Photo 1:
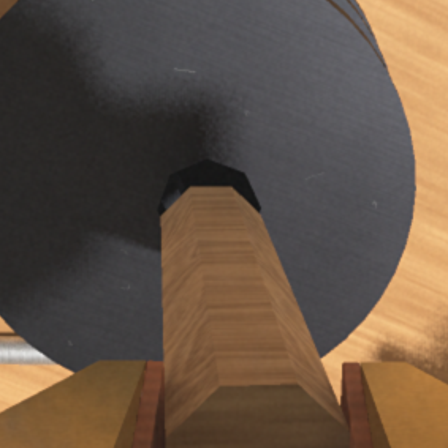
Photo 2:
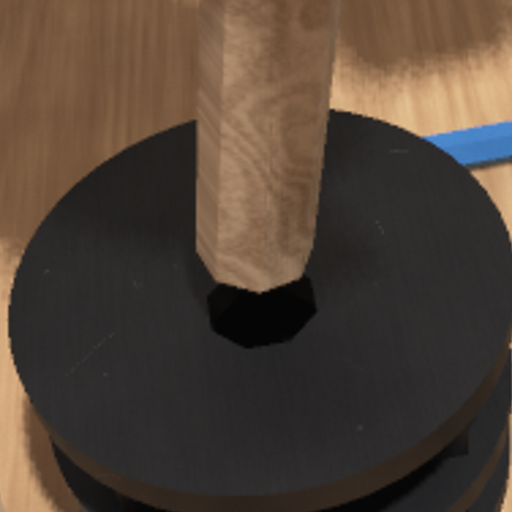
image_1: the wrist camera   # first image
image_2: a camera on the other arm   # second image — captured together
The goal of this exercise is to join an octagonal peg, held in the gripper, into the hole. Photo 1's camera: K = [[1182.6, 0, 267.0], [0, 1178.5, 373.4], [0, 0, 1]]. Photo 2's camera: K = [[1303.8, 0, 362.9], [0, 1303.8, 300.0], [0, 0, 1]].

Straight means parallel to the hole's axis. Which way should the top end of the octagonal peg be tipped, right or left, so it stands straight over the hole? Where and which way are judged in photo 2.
It should be tipped left.
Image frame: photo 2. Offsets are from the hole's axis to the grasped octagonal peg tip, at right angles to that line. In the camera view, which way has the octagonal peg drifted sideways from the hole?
To the right
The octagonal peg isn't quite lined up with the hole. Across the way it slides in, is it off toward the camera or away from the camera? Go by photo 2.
toward
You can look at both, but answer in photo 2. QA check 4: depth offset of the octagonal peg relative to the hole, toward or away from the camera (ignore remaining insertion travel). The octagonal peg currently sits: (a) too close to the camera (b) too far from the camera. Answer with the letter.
a
